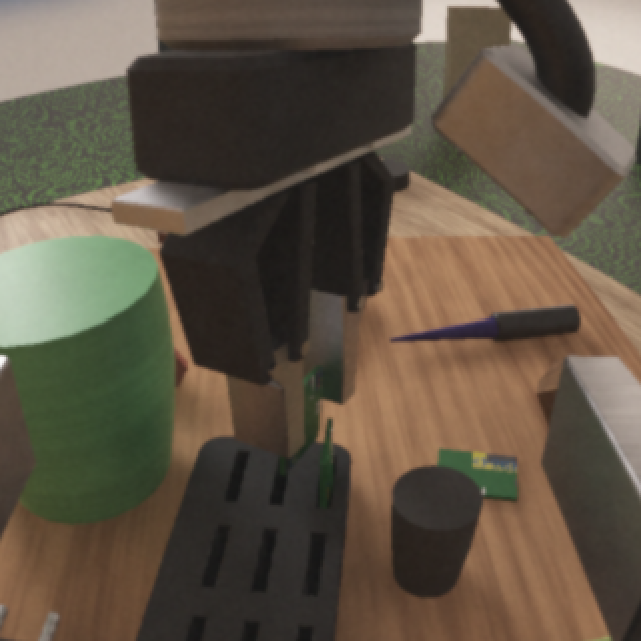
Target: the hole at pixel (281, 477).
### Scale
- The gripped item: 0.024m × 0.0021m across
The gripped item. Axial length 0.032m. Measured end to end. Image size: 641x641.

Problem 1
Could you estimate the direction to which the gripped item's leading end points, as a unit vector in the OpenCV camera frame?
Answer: [-0.03, 0.77, 0.64]
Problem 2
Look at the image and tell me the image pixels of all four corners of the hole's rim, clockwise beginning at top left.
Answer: (280, 453), (292, 454), (282, 504), (270, 503)
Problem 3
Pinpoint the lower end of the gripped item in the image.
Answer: (300, 454)
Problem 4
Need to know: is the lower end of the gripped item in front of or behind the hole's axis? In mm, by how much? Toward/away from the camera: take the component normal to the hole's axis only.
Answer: Behind, 4 mm
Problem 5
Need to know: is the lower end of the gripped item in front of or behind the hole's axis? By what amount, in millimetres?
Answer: Behind, 4 mm
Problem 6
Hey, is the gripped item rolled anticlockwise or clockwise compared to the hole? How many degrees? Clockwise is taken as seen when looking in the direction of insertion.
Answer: Clockwise, 24°
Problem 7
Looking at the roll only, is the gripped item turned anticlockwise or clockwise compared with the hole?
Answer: Clockwise
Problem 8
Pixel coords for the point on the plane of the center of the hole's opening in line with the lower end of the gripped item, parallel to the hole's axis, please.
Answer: (300, 470)
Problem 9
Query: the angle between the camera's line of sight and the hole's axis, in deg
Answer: 47°
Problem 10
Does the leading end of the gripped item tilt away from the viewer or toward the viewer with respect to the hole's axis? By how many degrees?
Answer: Away, 2°
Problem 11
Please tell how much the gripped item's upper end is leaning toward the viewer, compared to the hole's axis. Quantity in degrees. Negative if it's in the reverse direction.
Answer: 2
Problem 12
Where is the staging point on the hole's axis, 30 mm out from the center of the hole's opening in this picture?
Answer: (278, 411)
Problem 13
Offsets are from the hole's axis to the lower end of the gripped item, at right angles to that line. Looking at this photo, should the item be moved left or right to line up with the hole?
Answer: It should be moved left.
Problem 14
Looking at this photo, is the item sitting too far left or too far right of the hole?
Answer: It's sitting too far right.
